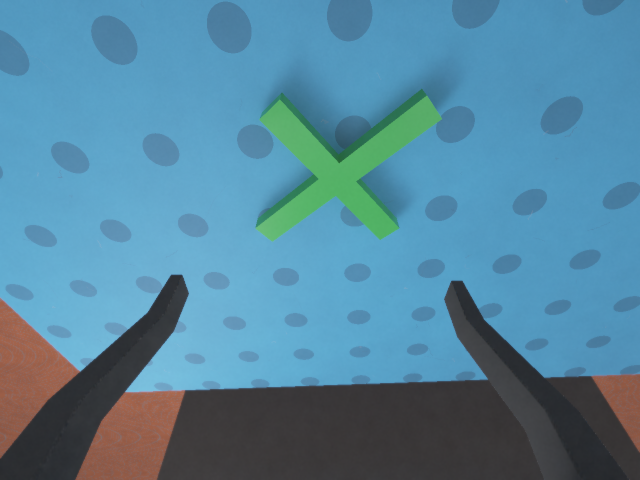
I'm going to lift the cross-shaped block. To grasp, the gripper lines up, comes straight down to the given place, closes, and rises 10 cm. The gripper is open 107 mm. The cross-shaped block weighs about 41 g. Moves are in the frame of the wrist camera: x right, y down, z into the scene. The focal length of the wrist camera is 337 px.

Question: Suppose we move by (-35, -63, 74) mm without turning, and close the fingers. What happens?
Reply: A finger hits the cross-shaped block on the way in.
